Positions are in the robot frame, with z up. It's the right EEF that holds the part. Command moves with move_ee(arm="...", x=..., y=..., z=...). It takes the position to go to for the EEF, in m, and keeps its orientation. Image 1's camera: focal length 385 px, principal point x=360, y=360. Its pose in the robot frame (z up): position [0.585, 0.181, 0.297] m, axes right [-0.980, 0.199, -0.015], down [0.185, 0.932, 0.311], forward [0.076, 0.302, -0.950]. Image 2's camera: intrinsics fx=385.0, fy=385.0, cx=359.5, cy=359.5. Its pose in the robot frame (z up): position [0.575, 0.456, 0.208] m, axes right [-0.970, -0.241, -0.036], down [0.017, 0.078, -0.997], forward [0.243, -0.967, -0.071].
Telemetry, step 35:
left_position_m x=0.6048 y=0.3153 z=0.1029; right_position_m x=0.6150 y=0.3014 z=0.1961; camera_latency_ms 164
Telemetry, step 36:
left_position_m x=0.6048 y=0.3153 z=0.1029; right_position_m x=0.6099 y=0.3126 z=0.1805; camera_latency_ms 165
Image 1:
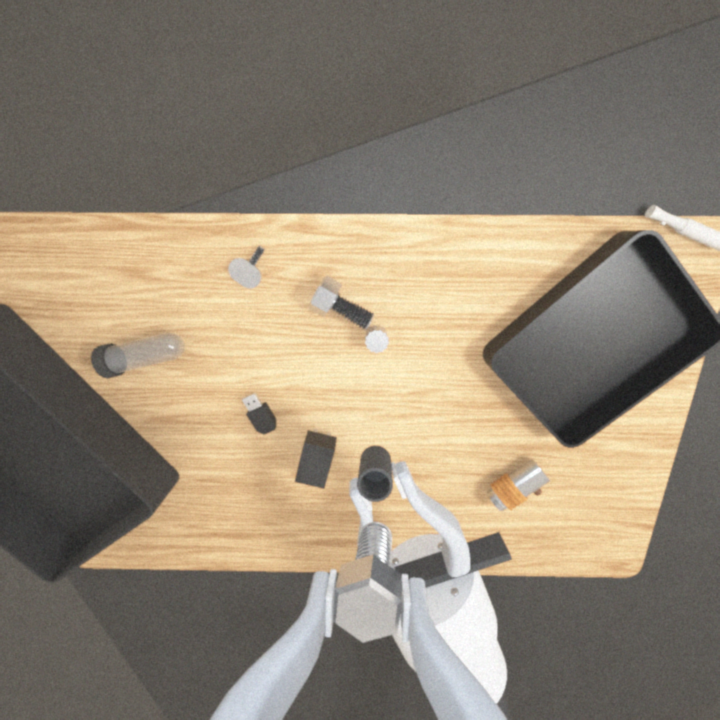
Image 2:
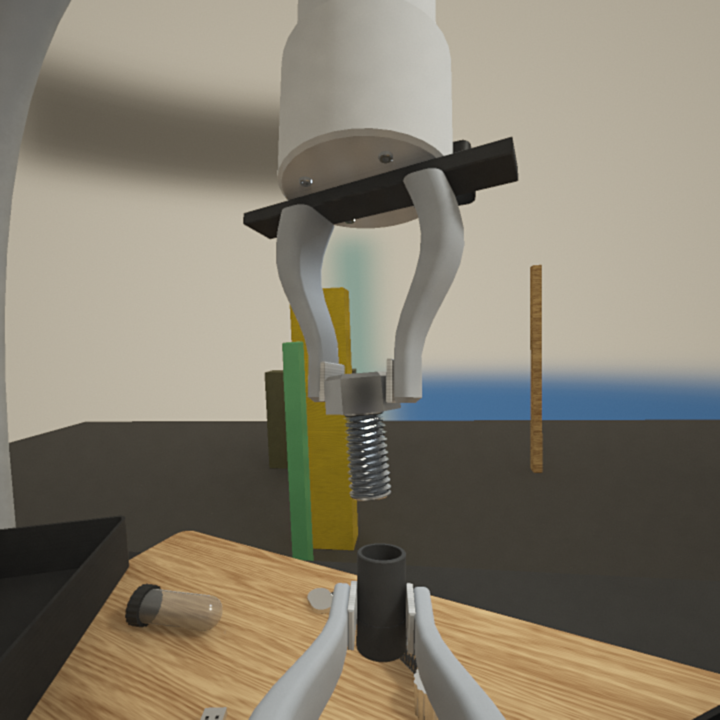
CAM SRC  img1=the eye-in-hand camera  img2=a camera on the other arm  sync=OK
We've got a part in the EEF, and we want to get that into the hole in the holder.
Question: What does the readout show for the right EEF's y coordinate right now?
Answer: 0.3126 m

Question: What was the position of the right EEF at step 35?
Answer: x=0.6150 y=0.3014 z=0.1961

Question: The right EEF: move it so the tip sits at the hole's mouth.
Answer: move_ee(arm="right", x=0.6082, y=0.3040, z=0.1534)
